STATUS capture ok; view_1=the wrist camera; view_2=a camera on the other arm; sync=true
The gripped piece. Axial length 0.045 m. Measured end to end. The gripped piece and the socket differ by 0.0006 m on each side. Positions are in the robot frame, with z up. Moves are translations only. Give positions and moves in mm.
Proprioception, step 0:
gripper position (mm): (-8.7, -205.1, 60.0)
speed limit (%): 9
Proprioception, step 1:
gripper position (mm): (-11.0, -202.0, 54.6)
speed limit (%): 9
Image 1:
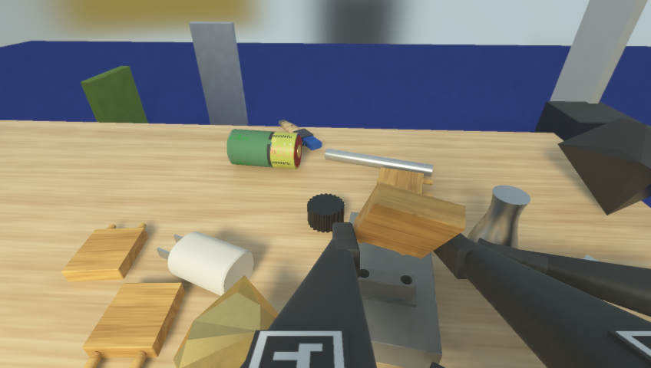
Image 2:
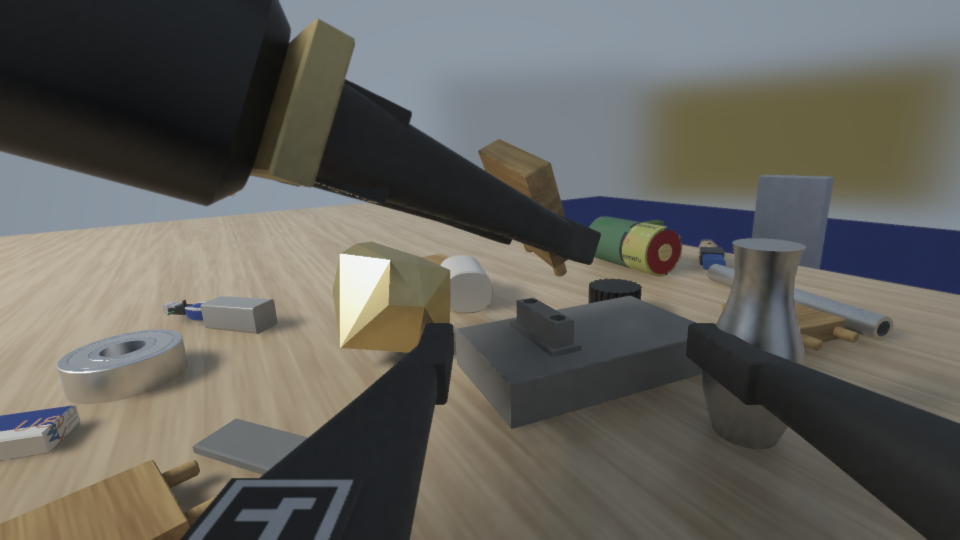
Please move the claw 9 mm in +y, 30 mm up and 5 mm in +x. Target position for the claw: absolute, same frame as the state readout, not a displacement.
(-6.0, -193.0, 84.6)

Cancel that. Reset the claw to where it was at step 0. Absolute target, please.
(-8.7, -205.1, 60.0)

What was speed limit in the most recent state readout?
9%
